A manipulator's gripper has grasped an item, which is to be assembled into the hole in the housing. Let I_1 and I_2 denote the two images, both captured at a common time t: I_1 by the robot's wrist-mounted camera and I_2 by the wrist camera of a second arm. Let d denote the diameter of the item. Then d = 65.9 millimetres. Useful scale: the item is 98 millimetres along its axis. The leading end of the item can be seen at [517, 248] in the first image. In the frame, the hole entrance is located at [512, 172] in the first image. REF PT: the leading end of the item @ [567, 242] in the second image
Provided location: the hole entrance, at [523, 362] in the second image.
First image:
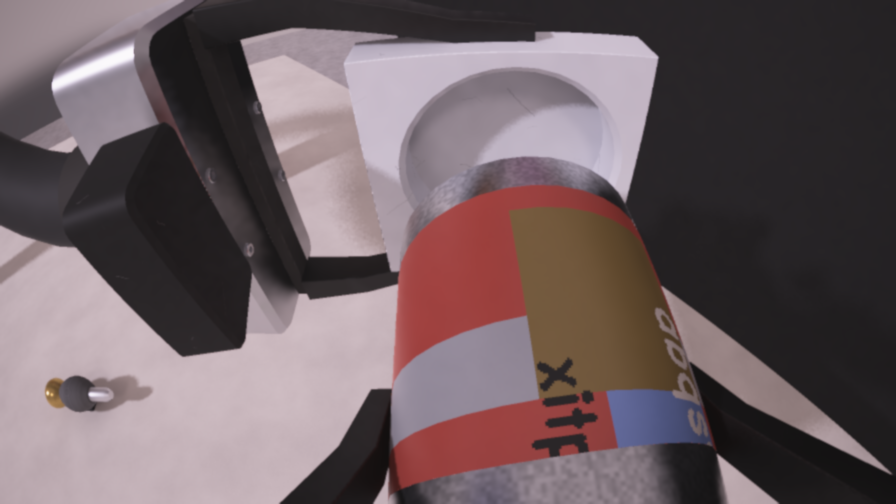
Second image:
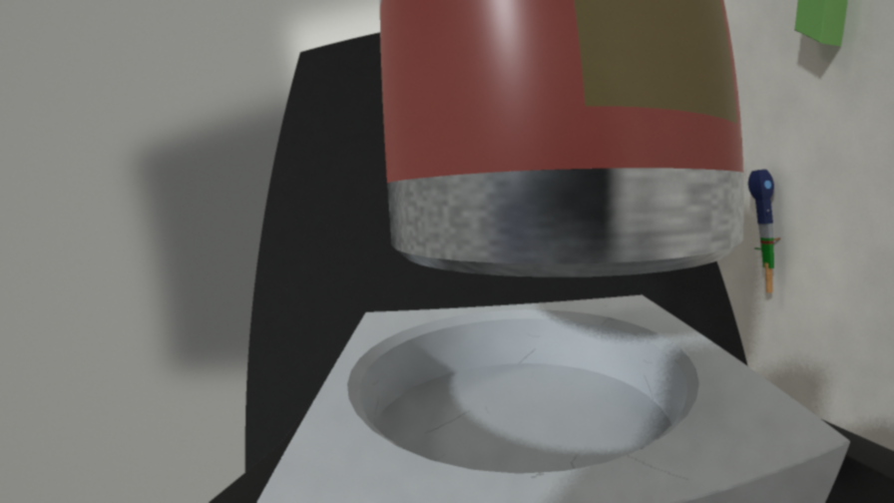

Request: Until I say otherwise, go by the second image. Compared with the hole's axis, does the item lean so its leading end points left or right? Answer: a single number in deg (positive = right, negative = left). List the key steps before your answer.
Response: Leading end at [567, 242]
30 mm back along its center line: [559, 86]
If it were straight, that would be at [560, 85]
The difference has a component of 1.2 px left
At about 5.24 px/mm, that's 1.2 / 5.24 = 0.2 mm
Its rear end leans asin(0.2 / 30) = 0° that way
So: 0
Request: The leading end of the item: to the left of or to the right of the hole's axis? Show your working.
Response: Leading end at [567, 242], hole at [523, 362]
Gap along the axis ≈ 24.5 mm
Pushed straight in, it lands at [565, 360]
Its miss has a component of 42.4 px right
Scale that way ≈ 4.84 px/mm
Offset = 42.4 / 4.84 = 8.8 mm
So: right
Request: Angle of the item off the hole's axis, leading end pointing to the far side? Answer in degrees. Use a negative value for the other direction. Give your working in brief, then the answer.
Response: If it were straight, the item would be seen about 81° from end-on
It's seen about 82° from end-on
Its rear end leans 82 - 81 = 1° to the far side, so its leading end points to the near side
So: -1
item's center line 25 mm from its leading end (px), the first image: [530, 321]
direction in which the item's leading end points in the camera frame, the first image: [-0.03, -0.74, 0.67]
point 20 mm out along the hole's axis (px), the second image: [522, 267]
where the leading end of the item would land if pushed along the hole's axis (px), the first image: [509, 194]
